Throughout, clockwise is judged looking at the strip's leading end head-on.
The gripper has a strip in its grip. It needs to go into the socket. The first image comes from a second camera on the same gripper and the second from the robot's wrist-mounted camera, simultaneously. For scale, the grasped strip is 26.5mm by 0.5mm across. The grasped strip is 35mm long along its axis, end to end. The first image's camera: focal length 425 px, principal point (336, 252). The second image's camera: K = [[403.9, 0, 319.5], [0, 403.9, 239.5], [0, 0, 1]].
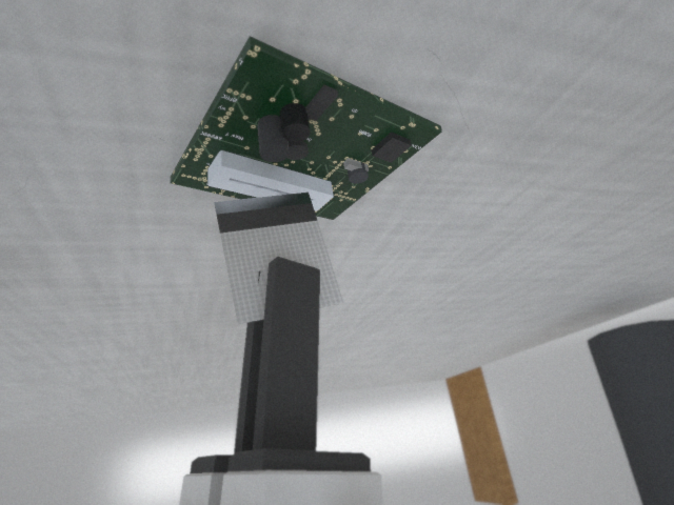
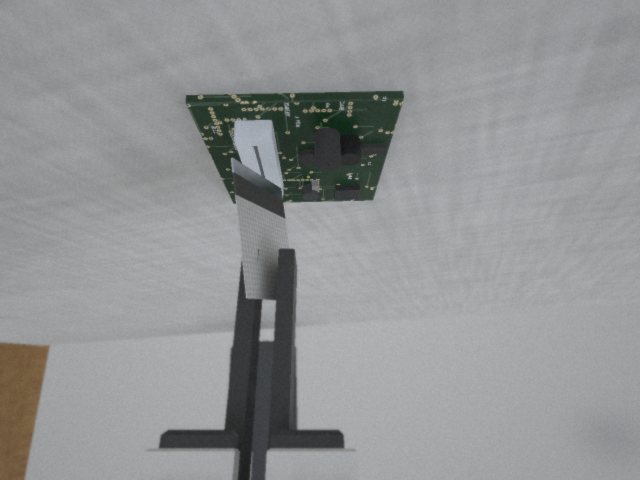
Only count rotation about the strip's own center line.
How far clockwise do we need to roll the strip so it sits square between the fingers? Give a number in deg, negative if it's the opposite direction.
-22

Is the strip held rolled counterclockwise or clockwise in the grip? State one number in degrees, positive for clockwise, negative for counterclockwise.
22

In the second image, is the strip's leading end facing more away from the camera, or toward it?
Away
